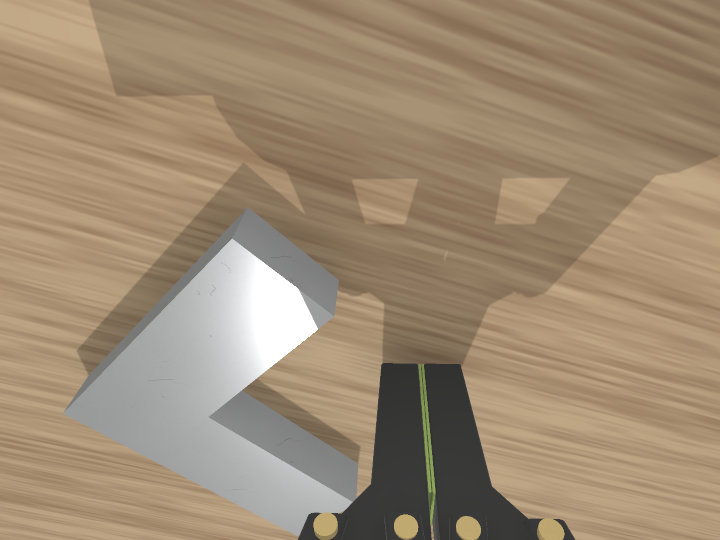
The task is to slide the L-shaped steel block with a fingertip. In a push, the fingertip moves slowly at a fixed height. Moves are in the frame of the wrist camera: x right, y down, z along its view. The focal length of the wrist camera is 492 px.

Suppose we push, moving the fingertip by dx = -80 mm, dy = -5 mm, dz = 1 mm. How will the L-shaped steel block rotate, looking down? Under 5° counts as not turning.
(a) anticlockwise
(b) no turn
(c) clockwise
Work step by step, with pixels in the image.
The push goes from (420, 379) to (126, 361).
In the image, it goes mostly left.
The center of mass is at (225, 401). Projected to the push's height, it's at (228, 394).
The push's line passes above the center of mass.
Pushing left, above the center of mass, turns it counterclockwise.
Answer: a
